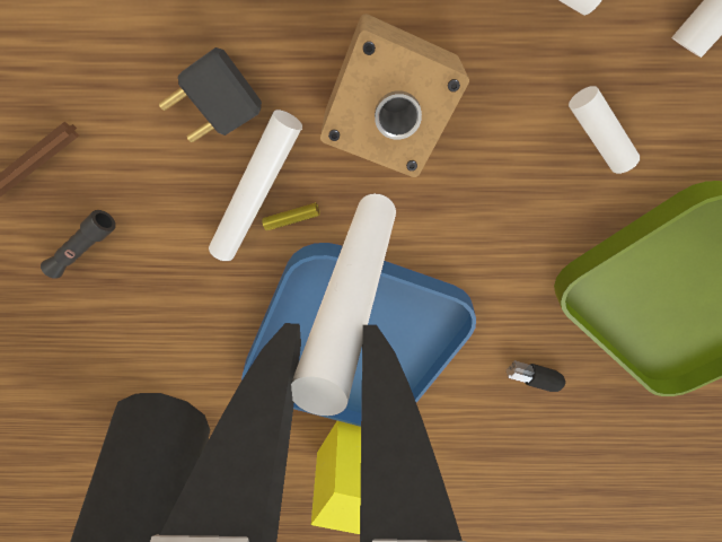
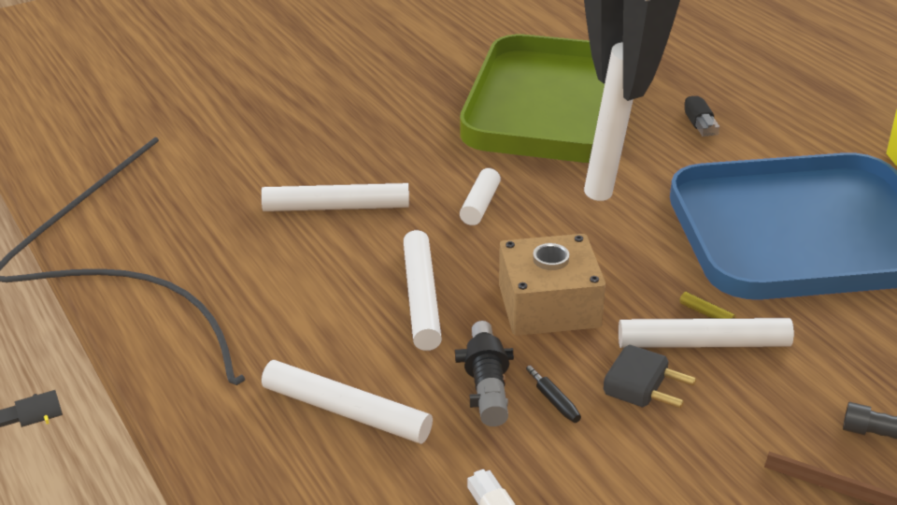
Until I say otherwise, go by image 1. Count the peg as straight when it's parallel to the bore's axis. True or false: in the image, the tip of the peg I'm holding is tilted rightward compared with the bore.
True
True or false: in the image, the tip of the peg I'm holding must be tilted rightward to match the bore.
False
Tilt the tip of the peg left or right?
Left
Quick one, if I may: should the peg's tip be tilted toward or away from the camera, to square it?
Toward
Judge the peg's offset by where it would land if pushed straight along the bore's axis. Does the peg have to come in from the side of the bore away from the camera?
Yes
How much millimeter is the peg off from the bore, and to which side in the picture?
11.4 mm to the left
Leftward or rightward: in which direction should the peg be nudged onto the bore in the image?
Rightward
